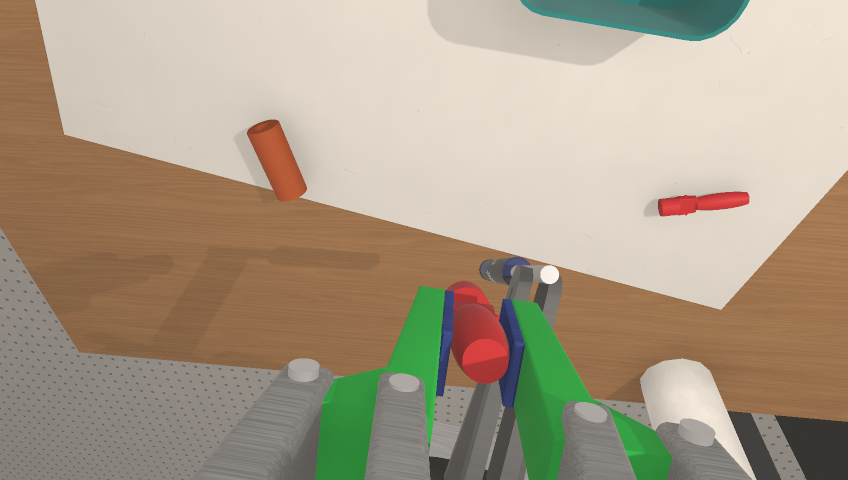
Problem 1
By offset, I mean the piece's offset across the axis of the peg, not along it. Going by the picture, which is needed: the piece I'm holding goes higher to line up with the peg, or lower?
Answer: higher
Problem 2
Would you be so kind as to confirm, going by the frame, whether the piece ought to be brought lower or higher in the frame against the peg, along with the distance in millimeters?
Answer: Higher, 8.8 mm
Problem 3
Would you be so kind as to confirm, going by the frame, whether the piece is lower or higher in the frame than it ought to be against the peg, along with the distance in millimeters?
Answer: Lower, 8.8 mm
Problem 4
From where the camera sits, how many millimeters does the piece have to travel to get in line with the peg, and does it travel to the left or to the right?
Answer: 27.1 mm, to the right
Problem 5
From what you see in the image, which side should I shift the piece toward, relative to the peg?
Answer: The right
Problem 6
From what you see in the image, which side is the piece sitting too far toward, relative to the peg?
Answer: The left
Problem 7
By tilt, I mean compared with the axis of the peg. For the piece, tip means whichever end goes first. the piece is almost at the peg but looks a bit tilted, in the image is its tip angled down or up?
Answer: its tip is angled up.
